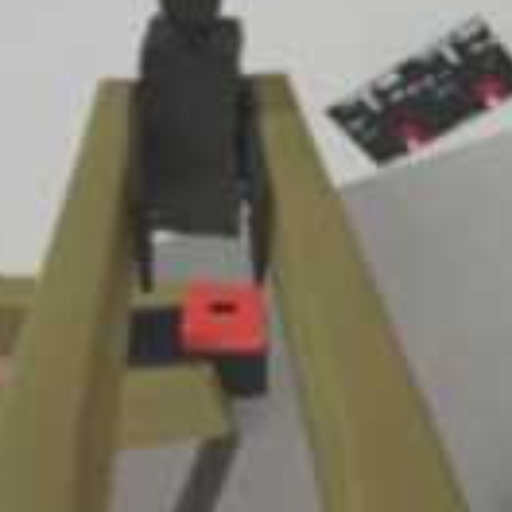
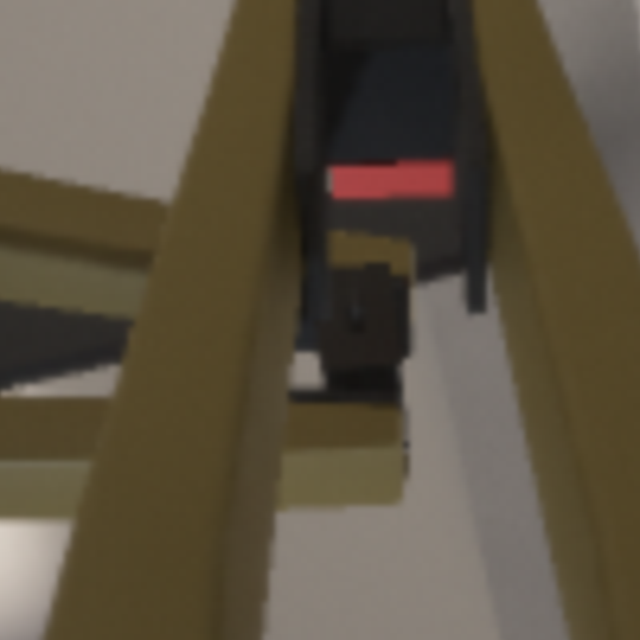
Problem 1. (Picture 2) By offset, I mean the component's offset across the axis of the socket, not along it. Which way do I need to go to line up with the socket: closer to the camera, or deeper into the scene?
Deeper into the scene.

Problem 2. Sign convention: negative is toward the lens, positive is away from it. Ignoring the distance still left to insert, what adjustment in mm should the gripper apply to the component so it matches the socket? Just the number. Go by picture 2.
1.9

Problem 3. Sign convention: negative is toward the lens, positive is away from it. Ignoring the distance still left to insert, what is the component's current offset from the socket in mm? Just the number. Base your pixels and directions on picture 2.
-1.9

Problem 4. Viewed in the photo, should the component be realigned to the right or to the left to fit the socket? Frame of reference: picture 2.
Right

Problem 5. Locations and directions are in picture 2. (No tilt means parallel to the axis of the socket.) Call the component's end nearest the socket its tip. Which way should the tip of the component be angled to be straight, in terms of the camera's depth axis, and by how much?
Away from the camera, 2.7°
